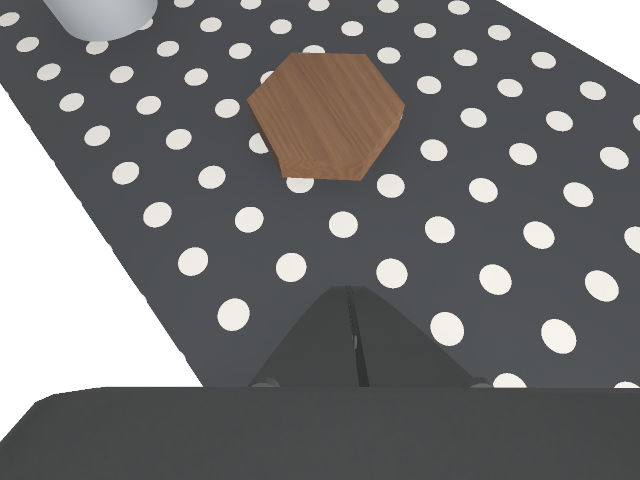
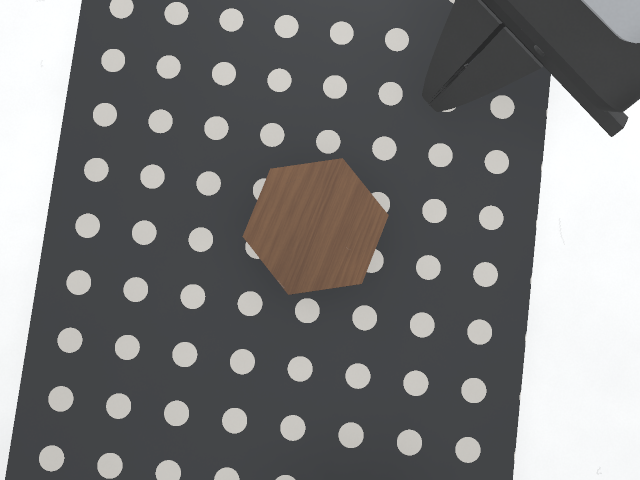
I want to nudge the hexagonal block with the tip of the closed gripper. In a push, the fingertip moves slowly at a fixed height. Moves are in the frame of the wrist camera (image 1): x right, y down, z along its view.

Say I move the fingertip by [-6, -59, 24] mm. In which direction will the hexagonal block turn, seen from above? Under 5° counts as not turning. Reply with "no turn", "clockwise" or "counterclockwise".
no turn
